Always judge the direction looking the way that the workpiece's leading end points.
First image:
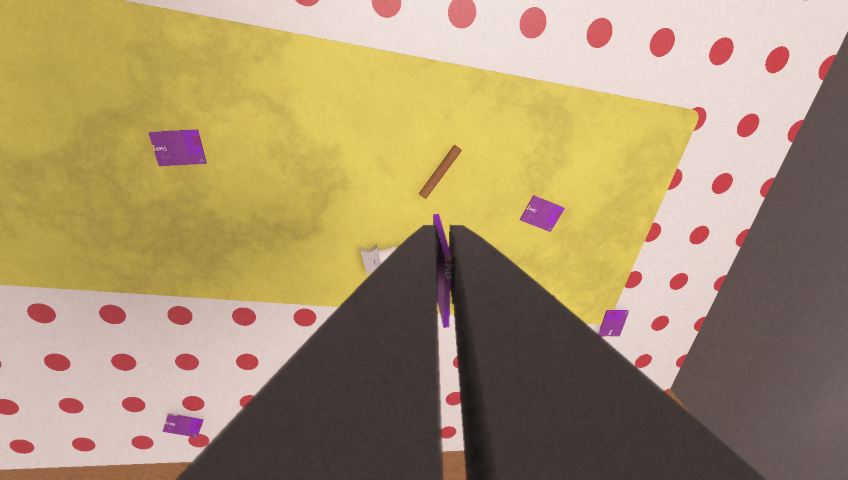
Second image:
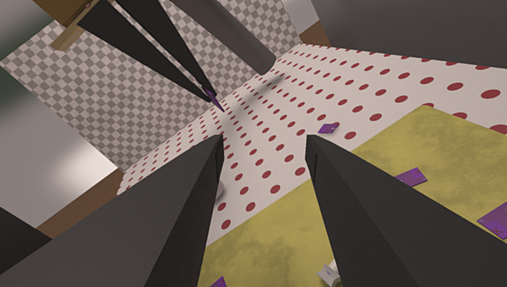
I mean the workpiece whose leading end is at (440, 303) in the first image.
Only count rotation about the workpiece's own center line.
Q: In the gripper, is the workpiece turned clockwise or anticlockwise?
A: anticlockwise
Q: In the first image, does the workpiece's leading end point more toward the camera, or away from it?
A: away
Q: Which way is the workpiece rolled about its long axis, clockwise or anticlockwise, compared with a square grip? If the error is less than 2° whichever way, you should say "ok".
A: anticlockwise
